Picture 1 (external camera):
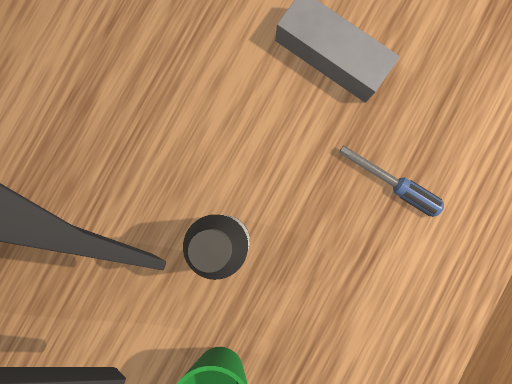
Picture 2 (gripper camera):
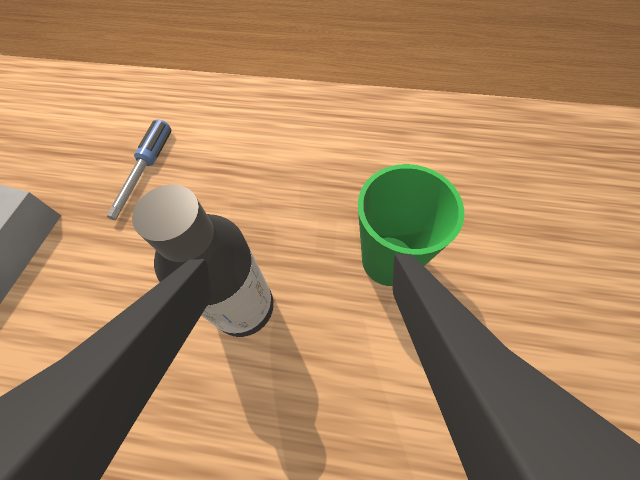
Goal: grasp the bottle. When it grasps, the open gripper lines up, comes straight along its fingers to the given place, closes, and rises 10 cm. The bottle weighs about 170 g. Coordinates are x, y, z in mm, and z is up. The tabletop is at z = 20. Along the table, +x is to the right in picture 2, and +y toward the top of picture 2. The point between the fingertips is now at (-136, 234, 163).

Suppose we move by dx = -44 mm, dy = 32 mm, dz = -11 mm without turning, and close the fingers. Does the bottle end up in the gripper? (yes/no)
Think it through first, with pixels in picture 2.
Open fingertips: (132, 222) and (287, 217)
Their height above the table: 133 mm
Way in: clear.
The fingers overlap it by 23 mm from their tips.
Width at the pads: 29 mm
Once gripped, the pads press on it head-on.
Weight: about 170 g
Center of mass: (221, 279)
The pads can hold that.
Answer: yes

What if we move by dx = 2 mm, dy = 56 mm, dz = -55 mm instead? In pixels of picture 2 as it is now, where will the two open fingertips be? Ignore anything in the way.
(253, 222) and (373, 218)

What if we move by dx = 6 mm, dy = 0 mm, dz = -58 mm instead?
(253, 314) and (386, 311)
